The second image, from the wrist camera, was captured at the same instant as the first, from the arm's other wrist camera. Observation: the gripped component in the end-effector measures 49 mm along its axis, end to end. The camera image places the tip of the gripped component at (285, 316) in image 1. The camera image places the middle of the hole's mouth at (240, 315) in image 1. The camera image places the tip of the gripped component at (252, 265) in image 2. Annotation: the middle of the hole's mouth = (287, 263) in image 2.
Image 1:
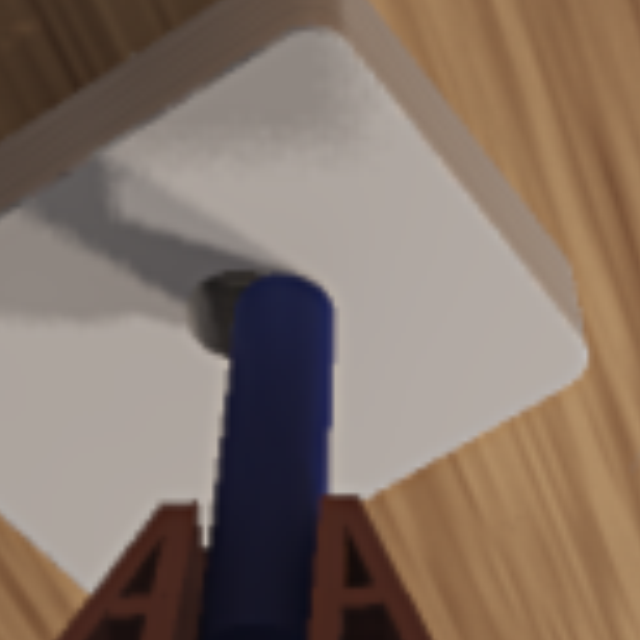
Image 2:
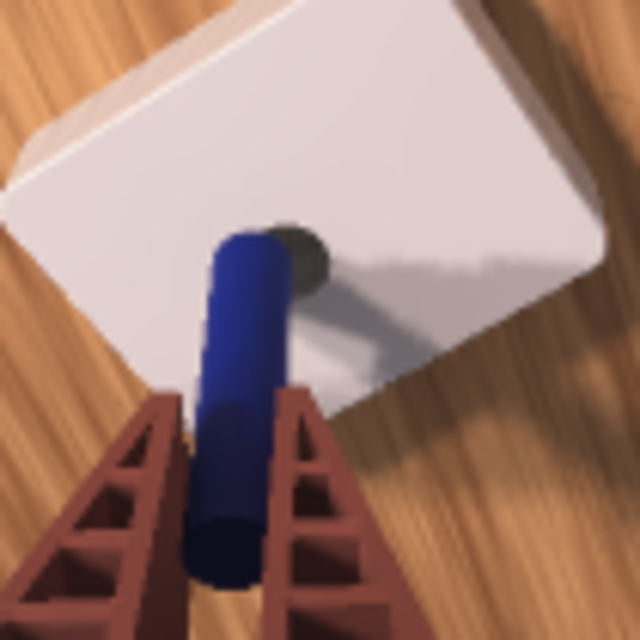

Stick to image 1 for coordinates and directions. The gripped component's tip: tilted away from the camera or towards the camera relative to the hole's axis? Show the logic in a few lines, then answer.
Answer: Tip at (285, 316)
30 mm back along its center line: (269, 514)
If it were straight, that would be at (284, 531)
The difference has a component of 15.5 px towards the camera
At about 9.61 px/mm, that's 15.5 / 9.61 = 1.6 mm
Its tail end leans asin(1.6 / 30) = 3° that way, so its tip points away from the camera
Answer: Away
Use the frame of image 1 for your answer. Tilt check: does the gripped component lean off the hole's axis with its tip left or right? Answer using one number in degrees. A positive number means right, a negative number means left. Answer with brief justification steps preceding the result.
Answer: Tip at (285, 316)
30 mm back along its center line: (269, 514)
If it were straight, that would be at (284, 531)
The difference has a component of 14.7 px left
At about 12.78 px/mm, that's 14.7 / 12.78 = 1.2 mm
Its tail end leans asin(1.2 / 30) = 2° that way, so its tip points right
Answer: 2
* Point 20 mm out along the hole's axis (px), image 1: (235, 452)
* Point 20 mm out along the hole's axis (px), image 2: (276, 356)
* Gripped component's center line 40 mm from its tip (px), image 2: (235, 492)
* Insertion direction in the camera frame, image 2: [-0.06, -0.53, 0.85]
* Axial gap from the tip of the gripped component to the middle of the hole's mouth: 0.5 mm
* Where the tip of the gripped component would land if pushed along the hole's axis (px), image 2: (252, 263)
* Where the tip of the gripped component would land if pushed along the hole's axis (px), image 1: (285, 313)
